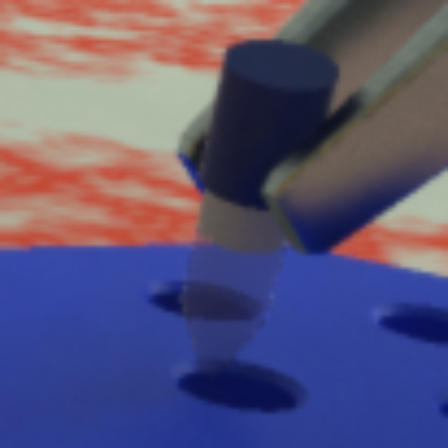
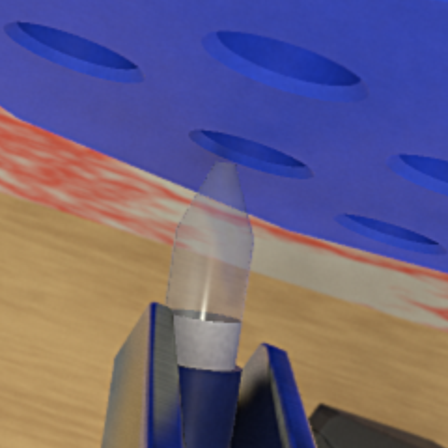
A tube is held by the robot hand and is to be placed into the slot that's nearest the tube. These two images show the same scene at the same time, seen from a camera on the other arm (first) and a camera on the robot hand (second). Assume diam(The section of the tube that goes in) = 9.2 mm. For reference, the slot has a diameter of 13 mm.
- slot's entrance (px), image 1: [237, 384]
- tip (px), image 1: [209, 368]
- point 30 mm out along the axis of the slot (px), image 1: [285, 115]
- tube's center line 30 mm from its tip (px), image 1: [267, 126]
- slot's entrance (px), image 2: [250, 155]
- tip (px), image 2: [225, 162]
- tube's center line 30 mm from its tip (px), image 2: [187, 416]
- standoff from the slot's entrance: 0.0014 m
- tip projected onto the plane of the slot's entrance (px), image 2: [229, 151]
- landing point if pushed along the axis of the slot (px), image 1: [207, 380]
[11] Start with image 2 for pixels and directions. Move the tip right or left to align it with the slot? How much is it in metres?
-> right, 0.0025 m
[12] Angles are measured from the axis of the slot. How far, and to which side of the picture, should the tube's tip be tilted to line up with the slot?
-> 10.6° to the right
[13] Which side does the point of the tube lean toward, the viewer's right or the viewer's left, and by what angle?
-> The viewer's left, 10.6°
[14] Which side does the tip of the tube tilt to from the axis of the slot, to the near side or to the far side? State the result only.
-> near side
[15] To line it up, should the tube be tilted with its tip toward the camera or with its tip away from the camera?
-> Tilt it 10.7° with its tip away from the camera.
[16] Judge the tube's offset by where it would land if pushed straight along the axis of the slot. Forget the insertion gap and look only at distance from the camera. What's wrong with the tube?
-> Too far from the camera.
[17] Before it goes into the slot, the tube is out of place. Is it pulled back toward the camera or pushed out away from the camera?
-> Pushed out
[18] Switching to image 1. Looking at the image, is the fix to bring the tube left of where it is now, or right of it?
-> The fix is to bring it right.
